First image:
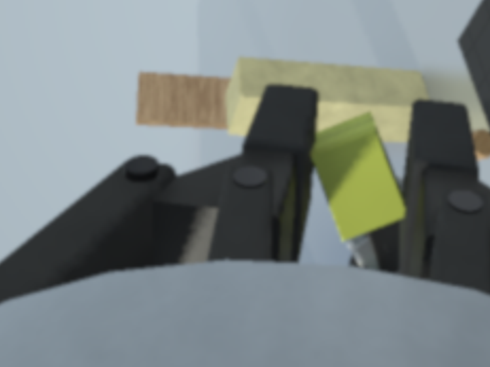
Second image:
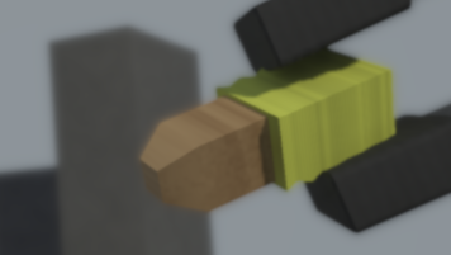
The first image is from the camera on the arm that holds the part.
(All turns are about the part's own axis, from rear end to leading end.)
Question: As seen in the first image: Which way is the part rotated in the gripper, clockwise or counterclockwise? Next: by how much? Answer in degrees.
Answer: Counterclockwise, 26.9°

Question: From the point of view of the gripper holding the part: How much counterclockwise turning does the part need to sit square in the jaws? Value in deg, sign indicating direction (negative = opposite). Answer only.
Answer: -26.9

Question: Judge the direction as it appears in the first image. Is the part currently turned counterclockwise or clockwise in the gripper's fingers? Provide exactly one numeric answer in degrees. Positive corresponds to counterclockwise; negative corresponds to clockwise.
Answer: 26.9
